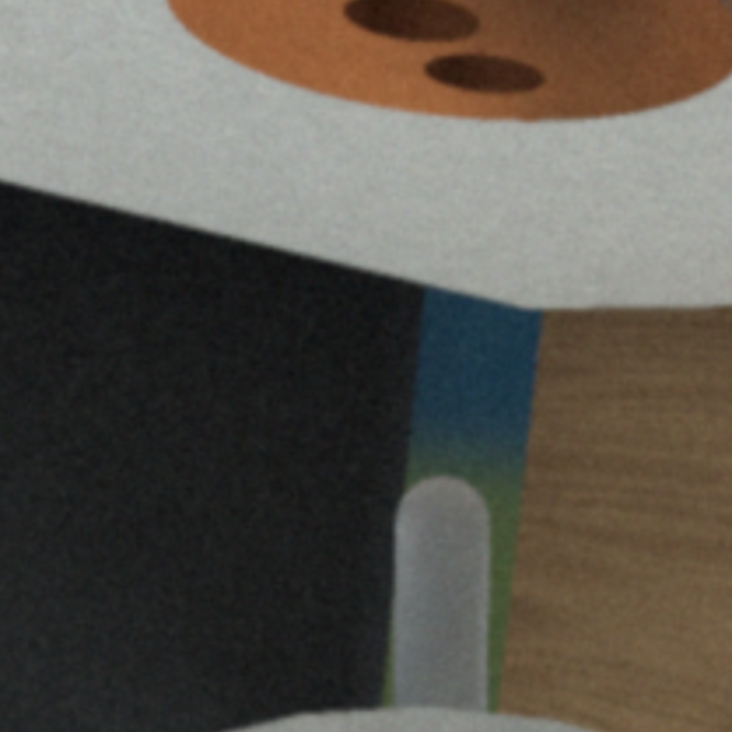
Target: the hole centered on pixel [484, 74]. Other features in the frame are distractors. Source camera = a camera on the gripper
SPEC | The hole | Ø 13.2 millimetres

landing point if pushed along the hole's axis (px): (483, 105)
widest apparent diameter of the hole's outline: 122 px
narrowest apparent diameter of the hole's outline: 38 px
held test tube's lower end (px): (443, 477)

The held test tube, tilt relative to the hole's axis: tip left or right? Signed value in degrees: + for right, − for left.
-5

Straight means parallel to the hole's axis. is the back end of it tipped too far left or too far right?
right

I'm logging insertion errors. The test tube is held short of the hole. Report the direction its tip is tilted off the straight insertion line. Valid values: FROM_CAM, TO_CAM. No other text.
FROM_CAM

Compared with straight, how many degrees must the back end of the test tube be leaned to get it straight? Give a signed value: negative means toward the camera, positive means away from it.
+5°
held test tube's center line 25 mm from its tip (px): (439, 686)
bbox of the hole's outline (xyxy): [423, 54, 545, 93]
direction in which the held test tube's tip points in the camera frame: [0.02, -1.00, -0.02]

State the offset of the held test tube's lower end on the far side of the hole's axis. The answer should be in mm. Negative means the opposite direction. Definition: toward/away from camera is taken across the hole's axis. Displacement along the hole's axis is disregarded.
11.4
